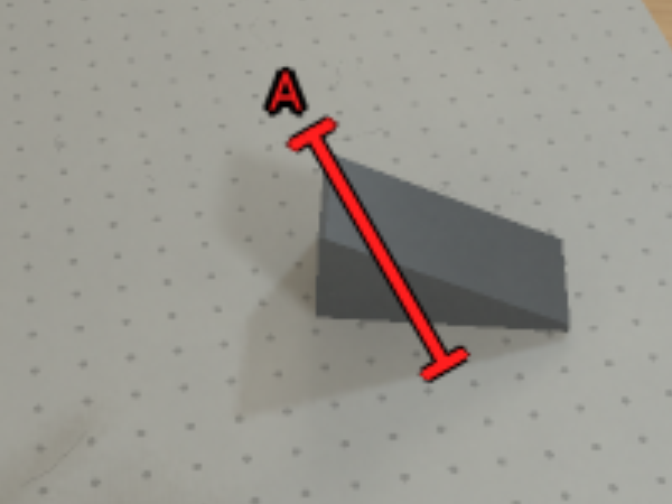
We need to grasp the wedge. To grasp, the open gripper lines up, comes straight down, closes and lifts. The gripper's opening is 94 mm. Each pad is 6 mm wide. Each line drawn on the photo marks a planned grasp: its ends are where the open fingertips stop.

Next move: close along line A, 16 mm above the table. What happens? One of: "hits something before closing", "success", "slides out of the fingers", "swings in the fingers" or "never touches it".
success
